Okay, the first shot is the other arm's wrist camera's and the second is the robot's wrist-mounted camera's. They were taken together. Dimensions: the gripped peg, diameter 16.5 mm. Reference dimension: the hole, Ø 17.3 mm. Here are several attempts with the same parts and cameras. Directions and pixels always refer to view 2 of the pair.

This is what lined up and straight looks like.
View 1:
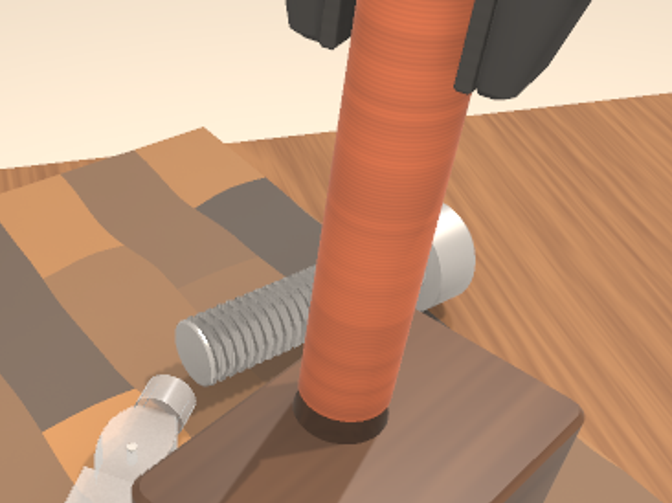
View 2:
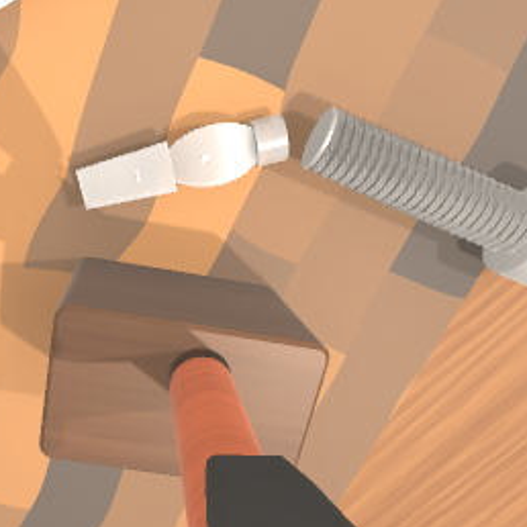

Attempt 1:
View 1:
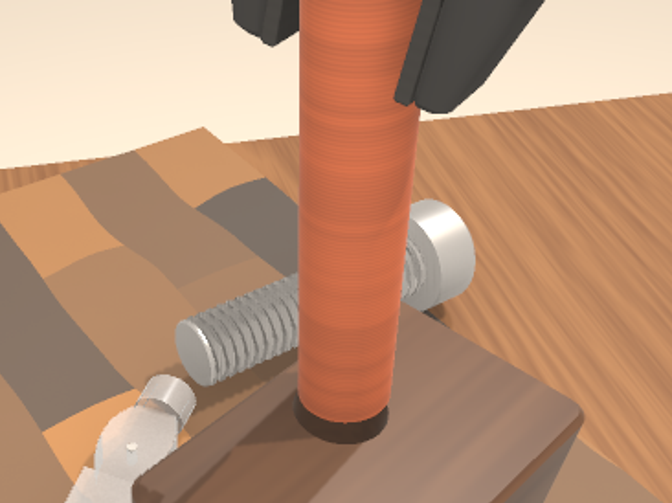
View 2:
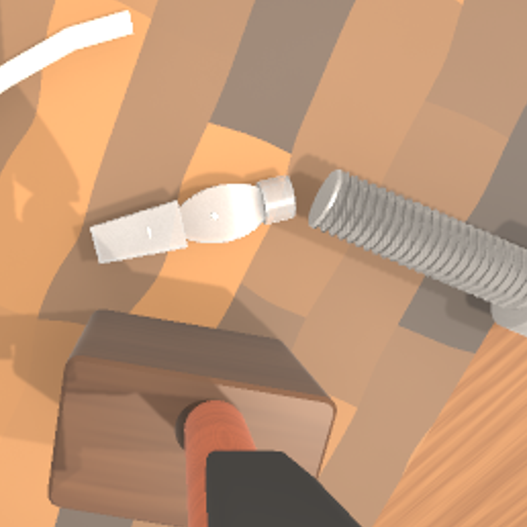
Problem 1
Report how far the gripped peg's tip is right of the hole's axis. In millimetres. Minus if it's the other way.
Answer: 2.2
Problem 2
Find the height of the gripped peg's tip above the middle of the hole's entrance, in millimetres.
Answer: 2.7
